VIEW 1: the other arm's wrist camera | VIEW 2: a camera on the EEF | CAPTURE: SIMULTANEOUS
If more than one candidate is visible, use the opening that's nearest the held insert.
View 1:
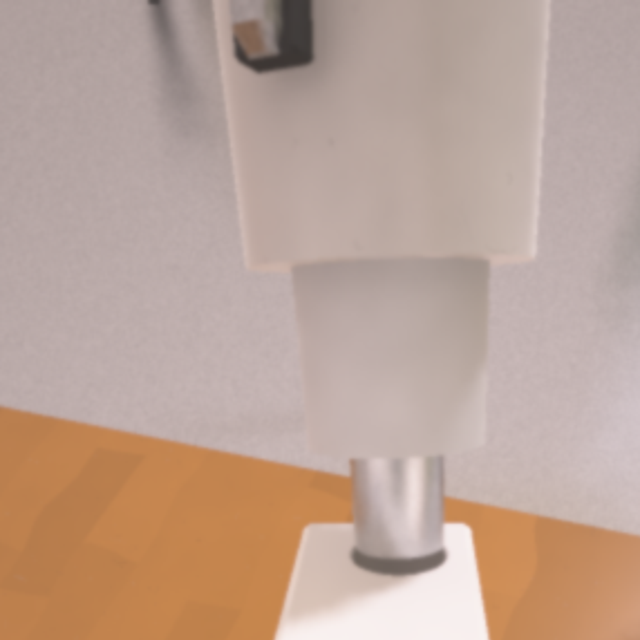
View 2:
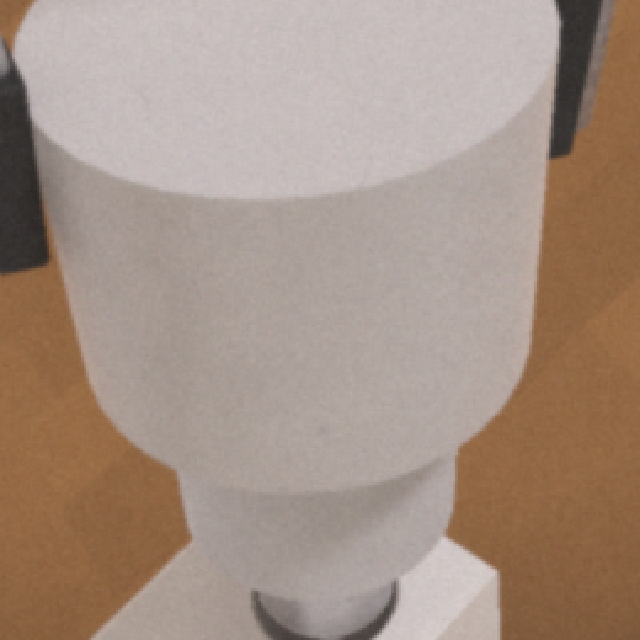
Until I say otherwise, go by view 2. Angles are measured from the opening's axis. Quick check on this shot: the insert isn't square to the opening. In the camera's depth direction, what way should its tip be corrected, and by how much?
Away from the camera, 6.2°
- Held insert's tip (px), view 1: x=399, y=546
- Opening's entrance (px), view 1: x=399, y=553
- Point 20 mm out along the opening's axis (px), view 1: x=398, y=448
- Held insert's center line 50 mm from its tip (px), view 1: x=389, y=231
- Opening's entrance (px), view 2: x=325, y=591
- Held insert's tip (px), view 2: x=325, y=585
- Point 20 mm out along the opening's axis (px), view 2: x=304, y=510
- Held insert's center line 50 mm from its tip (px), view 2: x=303, y=295
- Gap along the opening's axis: 1.4 mm
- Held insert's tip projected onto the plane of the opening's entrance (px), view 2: x=326, y=590
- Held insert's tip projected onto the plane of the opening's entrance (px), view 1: x=399, y=553
